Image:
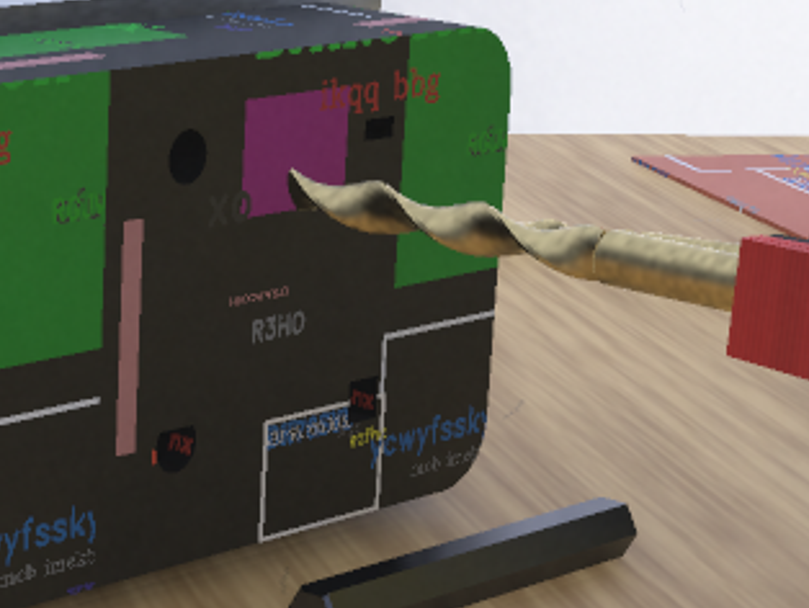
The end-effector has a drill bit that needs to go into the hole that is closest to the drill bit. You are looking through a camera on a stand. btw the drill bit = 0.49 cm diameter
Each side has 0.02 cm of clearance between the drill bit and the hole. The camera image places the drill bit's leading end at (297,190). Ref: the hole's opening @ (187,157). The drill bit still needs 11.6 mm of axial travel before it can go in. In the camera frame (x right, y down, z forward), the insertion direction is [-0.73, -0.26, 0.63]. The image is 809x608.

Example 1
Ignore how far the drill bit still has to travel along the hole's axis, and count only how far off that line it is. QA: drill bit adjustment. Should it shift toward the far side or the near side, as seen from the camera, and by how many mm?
Near side, 3 mm

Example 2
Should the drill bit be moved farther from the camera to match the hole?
No

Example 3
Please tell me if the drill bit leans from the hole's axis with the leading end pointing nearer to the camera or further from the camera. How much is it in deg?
nearer, 1°

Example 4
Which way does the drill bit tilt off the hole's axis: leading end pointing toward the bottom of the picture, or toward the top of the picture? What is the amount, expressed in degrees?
0°

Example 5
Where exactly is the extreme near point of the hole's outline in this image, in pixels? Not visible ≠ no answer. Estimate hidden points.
(169,153)

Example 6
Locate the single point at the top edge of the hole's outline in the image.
(193,129)

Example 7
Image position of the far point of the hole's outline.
(205,160)

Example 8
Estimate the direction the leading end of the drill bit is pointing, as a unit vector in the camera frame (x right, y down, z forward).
[-0.74, -0.26, 0.62]

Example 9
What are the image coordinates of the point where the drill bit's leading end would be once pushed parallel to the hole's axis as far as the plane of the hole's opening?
(207,171)

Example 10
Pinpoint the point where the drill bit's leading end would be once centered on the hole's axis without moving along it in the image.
(277,175)

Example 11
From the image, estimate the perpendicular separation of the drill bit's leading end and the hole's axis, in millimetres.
3 mm

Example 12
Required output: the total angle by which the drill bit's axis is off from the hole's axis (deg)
1°
